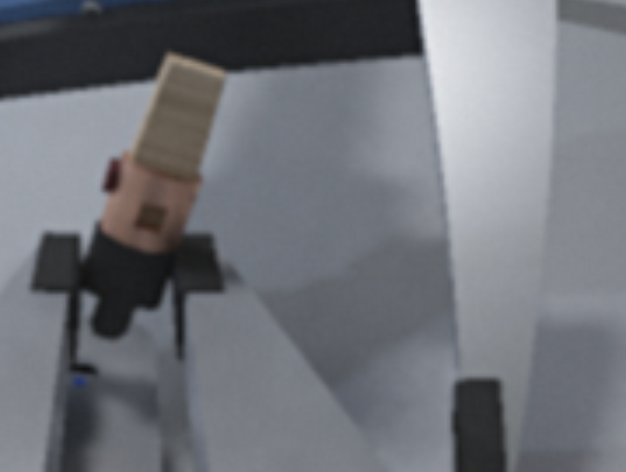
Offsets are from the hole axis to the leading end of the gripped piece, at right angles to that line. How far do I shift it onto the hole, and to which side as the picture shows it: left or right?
3.1 mm to the left
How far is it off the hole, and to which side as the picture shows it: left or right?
3.1 mm to the right
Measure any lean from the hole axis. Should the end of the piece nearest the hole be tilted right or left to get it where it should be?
right
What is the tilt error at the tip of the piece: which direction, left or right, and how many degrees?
Left, 9°
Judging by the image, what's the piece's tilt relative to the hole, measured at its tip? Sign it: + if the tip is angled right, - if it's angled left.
-9°
